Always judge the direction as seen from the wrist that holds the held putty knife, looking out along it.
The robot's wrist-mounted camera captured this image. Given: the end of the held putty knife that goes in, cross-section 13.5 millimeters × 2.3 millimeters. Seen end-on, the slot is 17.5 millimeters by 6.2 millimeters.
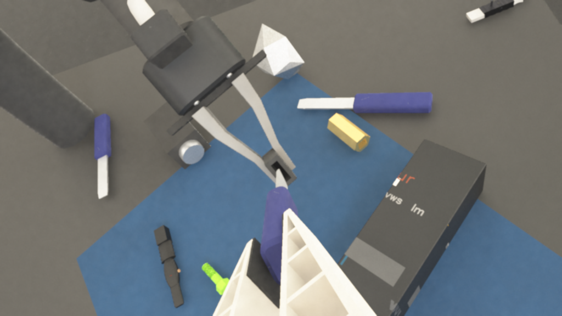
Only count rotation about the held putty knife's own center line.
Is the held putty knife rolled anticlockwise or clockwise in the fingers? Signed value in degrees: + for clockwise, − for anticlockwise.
+15
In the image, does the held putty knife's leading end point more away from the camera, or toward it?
away
